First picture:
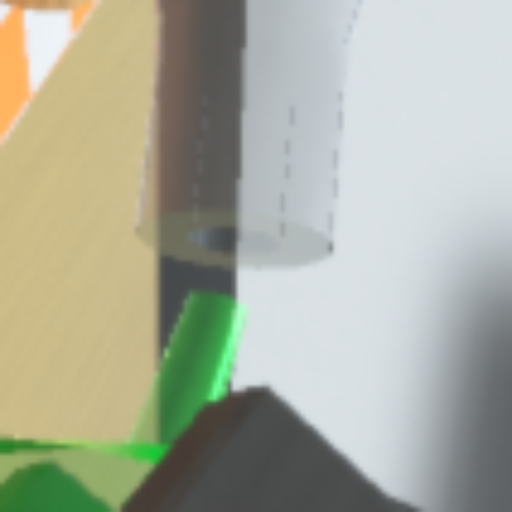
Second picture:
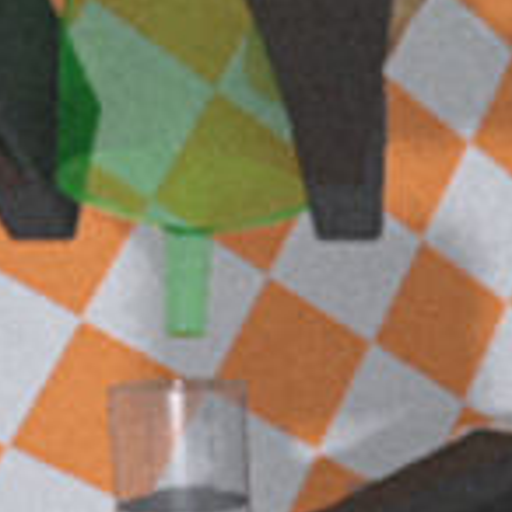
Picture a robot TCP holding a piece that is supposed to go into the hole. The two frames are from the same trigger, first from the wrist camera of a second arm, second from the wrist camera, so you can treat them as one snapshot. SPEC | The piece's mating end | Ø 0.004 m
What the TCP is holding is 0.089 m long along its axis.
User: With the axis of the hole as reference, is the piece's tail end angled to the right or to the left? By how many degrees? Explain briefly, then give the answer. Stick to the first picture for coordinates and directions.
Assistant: Tip at x=218, y=304
10 mm back along its center line: x=157, y=478
If it were straight, that would be at x=200, y=488
The difference has a component of 43.7 px to the left
At about 20.14 px/mm, that's 43.7 / 20.14 = 2.2 mm
Its tail end leans asin(2.2 / 10) = 13° that way, so its tip points to the right
So: 13° left

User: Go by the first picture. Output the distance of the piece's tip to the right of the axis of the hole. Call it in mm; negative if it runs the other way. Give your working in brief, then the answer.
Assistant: Tip at x=218, y=304, hole at x=235, y=241
Gap along the axis ≈ 4.0 mm
Pushed straight in, it lands at x=225, y=235
Its miss has a component of 10.8 px to the left
Scale that way ≈ 18.59 px/mm
Offset = 10.8 / 18.59 = 0.6 mm
So: -0.6
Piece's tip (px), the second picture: x=185, y=334
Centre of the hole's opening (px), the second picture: x=177, y=384
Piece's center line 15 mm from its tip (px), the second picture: x=189, y=155
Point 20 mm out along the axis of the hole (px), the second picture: x=163, y=129
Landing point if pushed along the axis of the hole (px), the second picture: x=187, y=383

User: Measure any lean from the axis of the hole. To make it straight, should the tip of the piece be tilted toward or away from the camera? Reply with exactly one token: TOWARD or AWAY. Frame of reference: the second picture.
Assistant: AWAY

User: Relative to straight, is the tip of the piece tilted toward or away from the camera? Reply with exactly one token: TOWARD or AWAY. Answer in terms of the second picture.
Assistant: TOWARD
